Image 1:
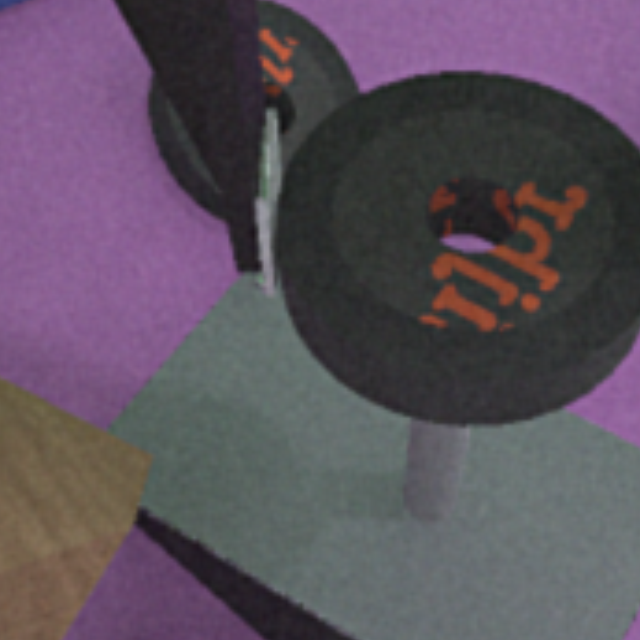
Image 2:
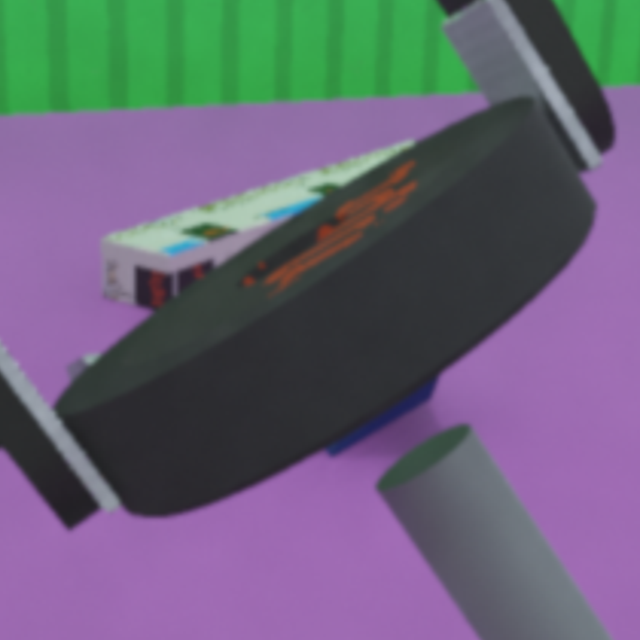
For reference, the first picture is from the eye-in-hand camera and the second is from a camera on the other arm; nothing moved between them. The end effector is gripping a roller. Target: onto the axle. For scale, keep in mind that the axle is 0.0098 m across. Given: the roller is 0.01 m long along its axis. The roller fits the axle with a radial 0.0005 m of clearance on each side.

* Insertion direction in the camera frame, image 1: [0.00, 0.46, 0.89]
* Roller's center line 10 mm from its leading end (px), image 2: (293, 252)
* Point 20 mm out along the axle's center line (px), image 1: (472, 190)

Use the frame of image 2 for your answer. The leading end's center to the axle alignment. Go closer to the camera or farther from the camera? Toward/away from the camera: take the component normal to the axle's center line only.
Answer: Farther

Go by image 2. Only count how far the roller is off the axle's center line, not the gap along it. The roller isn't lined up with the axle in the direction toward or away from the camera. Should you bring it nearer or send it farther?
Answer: Farther

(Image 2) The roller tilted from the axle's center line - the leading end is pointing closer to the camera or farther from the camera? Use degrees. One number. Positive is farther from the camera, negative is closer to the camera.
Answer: +1

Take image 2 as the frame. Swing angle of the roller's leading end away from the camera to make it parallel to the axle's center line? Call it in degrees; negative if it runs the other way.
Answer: -1
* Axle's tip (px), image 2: (422, 456)
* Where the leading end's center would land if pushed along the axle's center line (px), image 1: (456, 323)
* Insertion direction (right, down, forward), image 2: [0.53, 0.80, 0.29]
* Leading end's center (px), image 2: (362, 356)
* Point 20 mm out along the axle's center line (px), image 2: (288, 258)
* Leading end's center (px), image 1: (463, 270)
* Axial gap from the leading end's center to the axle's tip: 10.6 mm
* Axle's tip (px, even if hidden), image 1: (457, 299)
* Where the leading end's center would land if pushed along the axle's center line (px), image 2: (434, 462)
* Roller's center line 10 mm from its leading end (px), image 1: (472, 214)
